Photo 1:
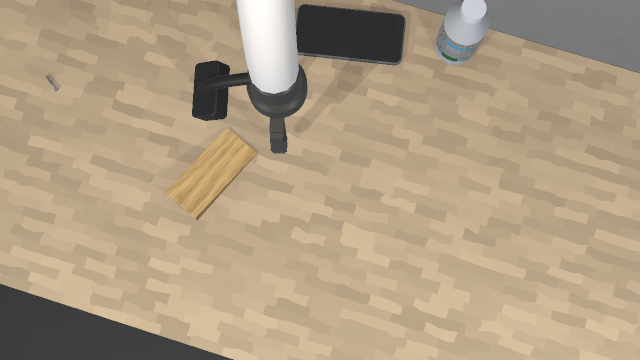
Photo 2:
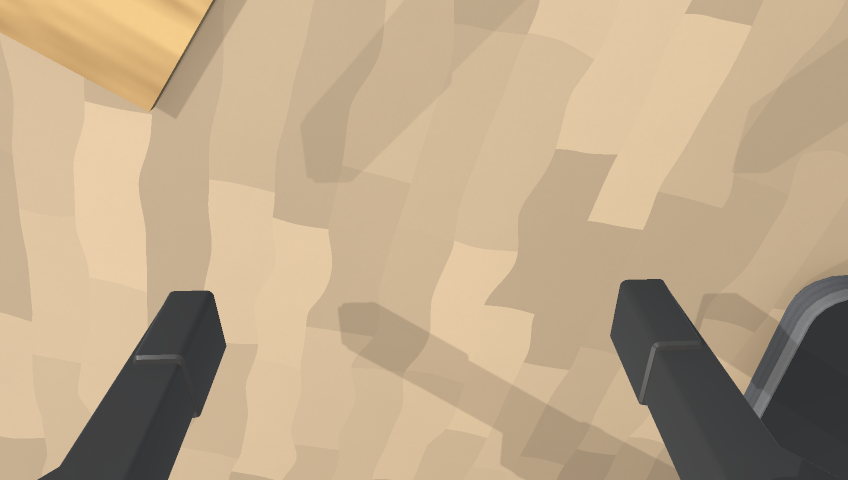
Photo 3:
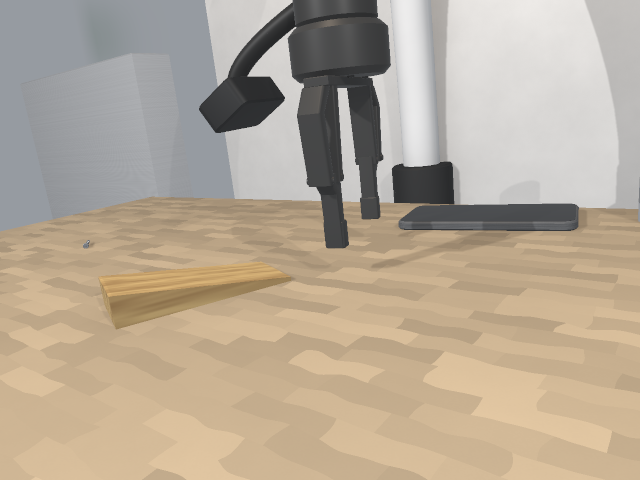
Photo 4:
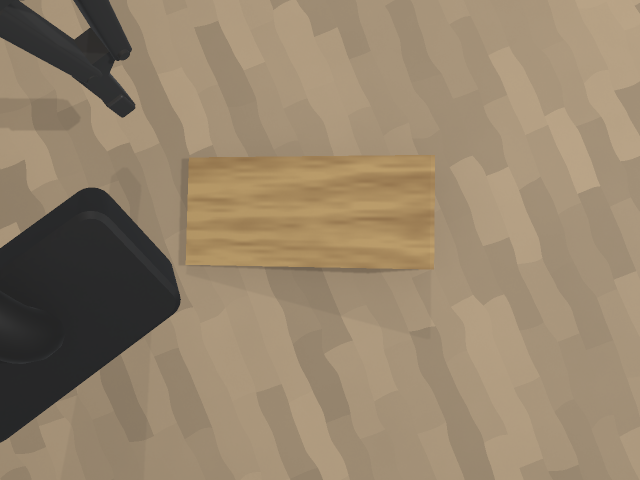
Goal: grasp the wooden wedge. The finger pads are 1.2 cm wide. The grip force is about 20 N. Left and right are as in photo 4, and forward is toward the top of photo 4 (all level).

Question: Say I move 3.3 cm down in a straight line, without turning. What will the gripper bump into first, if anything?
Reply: The table
